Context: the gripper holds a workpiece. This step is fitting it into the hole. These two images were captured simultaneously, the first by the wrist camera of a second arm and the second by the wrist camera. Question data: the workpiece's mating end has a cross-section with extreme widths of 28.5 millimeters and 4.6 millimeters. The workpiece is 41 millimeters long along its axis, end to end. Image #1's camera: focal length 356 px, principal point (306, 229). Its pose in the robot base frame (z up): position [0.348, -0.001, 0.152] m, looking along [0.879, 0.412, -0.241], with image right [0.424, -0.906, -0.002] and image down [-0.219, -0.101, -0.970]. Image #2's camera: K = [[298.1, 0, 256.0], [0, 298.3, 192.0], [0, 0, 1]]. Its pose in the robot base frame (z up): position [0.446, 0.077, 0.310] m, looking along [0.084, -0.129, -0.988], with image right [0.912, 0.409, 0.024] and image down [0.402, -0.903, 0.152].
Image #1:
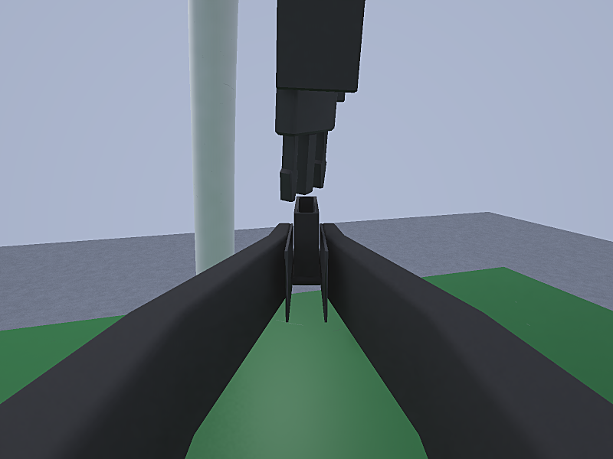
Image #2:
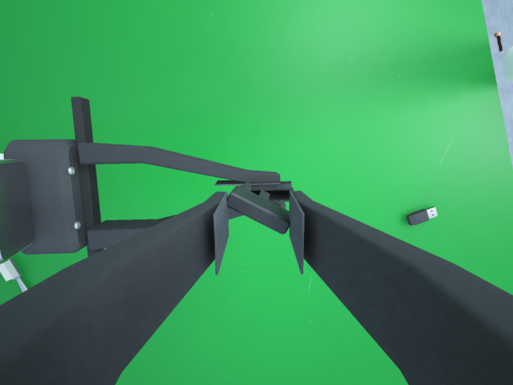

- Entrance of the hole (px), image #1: (306, 203)
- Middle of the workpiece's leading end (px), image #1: (303, 193)
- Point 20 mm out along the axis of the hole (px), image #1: (306, 149)
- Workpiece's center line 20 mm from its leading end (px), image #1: (306, 137)
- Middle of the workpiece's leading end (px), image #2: (264, 194)
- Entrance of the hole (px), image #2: (267, 195)
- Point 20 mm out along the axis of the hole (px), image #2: (268, 201)
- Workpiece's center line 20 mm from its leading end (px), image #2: (261, 203)
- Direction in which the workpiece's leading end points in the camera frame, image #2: [0.10, -0.22, 0.97]
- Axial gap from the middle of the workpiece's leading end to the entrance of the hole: 4.4 mm
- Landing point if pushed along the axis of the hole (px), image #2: (264, 193)
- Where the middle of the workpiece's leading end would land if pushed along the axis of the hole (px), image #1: (303, 204)

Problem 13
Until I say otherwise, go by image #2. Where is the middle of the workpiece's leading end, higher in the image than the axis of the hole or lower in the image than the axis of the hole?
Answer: Higher

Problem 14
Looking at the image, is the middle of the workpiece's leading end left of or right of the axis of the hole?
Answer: Left

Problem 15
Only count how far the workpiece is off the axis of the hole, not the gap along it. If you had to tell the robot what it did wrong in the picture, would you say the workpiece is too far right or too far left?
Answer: I'd say it's too far left.

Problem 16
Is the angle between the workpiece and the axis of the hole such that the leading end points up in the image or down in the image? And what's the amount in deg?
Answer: Up, 4°

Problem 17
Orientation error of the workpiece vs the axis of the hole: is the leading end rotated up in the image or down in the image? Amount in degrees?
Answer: Up, 4°

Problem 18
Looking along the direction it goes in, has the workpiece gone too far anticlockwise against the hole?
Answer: No

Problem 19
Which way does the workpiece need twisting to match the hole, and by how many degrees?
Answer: Counterclockwise, 27°

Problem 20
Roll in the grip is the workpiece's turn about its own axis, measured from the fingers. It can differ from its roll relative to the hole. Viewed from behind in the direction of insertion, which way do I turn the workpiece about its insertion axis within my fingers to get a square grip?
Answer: Anticlockwise

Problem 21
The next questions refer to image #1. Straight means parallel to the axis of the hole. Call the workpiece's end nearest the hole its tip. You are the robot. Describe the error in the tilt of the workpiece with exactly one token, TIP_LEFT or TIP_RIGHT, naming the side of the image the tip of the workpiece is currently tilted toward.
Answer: TIP_LEFT
